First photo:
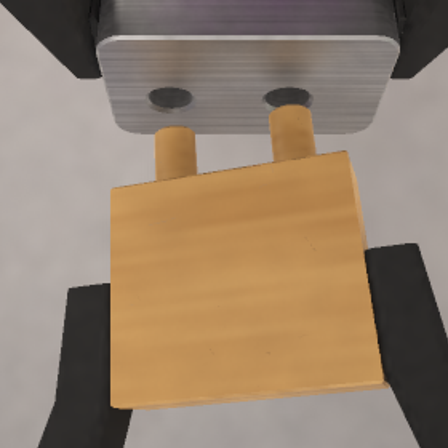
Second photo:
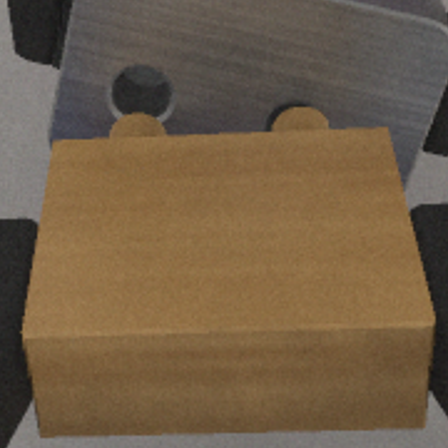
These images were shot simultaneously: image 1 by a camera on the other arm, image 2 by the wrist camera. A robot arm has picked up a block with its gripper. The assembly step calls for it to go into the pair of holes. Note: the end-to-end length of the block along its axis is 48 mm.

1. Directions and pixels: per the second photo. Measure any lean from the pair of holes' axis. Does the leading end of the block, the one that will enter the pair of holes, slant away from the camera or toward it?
toward
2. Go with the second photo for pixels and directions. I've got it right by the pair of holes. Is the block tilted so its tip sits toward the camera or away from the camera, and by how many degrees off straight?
Tip toward the camera, 5°
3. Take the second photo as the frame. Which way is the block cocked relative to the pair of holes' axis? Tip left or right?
left
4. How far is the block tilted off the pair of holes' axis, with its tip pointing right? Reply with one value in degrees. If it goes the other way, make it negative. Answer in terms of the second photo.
-3
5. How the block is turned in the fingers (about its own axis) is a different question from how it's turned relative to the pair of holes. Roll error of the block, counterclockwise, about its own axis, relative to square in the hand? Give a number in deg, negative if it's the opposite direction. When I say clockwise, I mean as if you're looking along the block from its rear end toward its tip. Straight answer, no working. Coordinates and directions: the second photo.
0
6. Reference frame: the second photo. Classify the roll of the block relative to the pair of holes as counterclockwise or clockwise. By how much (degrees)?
16 deg counterclockwise
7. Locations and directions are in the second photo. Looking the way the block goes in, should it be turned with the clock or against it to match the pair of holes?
With it
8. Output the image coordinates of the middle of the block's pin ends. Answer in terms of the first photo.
(230, 122)
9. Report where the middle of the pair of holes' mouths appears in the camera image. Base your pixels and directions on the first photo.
(229, 100)
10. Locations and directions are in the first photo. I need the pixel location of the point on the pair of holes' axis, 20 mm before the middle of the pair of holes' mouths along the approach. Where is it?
(229, 198)
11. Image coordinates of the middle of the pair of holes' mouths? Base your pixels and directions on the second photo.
(217, 114)
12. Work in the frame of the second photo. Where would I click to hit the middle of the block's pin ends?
(218, 131)
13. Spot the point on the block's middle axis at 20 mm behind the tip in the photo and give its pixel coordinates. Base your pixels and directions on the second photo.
(222, 220)
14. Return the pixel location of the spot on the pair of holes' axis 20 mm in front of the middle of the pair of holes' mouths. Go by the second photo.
(213, 187)
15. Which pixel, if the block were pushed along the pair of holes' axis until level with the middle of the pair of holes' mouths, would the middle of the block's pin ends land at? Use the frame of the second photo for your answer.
(219, 115)
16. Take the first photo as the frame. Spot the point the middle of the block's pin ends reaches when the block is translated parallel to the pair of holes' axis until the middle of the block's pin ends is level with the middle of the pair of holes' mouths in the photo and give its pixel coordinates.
(230, 101)
